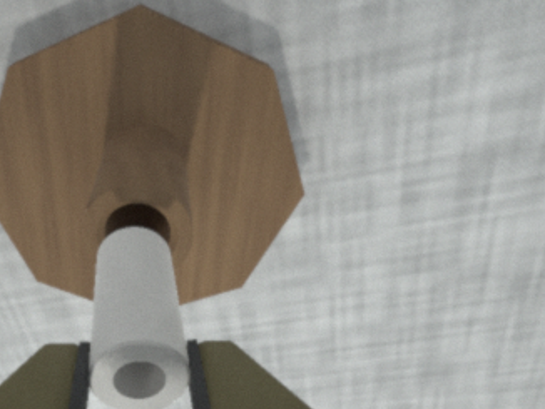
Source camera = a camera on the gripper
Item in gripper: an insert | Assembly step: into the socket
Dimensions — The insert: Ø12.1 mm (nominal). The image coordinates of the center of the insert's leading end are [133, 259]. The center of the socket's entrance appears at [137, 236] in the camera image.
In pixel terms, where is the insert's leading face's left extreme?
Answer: [97, 257]

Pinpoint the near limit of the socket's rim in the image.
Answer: [139, 206]

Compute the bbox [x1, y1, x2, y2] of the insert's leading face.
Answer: [97, 227, 170, 289]

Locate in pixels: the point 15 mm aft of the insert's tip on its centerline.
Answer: [136, 318]

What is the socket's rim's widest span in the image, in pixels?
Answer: 67 px

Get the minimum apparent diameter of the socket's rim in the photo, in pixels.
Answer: 58 px

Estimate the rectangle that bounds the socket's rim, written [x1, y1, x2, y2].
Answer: [103, 206, 170, 264]

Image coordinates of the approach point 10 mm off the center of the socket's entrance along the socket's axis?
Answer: [134, 266]

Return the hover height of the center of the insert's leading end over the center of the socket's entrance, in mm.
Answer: 10 mm

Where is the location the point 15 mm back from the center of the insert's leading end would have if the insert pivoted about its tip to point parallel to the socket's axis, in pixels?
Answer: [128, 318]

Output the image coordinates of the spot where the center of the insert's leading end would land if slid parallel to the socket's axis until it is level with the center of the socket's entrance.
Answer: [136, 230]

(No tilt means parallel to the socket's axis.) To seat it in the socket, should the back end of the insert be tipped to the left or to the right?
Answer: left

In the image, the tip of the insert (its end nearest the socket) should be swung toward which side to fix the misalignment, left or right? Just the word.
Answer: right

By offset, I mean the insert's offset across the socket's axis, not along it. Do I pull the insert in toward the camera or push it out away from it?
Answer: Push it out away from the camera, 1 mm.

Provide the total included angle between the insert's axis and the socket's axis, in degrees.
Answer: 4.5°
